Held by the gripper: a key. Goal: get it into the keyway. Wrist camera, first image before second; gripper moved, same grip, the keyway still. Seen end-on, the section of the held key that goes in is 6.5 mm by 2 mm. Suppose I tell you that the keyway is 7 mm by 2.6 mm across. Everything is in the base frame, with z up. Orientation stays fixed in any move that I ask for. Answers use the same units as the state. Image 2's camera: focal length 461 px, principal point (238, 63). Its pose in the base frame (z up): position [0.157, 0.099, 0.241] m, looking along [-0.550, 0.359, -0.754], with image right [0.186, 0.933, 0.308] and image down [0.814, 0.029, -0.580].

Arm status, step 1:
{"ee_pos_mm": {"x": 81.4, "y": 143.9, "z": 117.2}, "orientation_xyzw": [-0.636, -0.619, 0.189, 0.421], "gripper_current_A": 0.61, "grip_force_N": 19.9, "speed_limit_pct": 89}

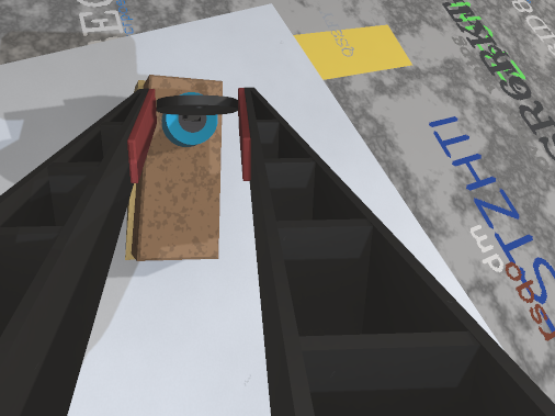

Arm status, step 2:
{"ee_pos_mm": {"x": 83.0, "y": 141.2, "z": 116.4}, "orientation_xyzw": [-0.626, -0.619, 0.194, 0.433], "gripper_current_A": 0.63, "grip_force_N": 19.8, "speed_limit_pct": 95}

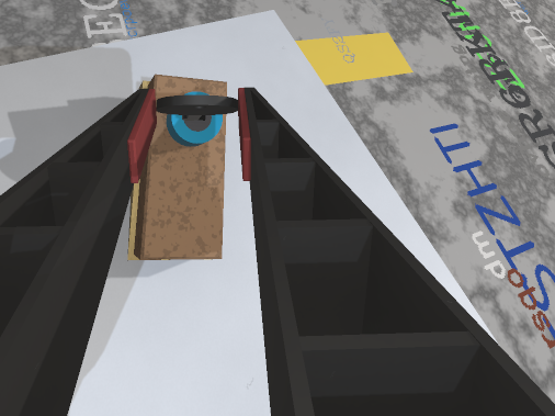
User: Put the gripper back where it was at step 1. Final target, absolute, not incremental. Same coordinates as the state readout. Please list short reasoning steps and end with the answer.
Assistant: Now at {"x": 83.0, "y": 141.2, "z": 116.4}
Move by {"x": -1.6, "y": 2.7, "z": 0.8}
x: 83.0 - 1.6 = 81.4
y: 141.2 + 2.7 = 143.9
z: 116.4 + 0.8 = 117.2
Answer: {"x": 81.4, "y": 143.9, "z": 117.2}

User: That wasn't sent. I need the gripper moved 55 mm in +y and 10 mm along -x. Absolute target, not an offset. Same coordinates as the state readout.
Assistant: {"x": 73.0, "y": 196.2, "z": 116.4}

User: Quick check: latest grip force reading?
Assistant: 19.8 N
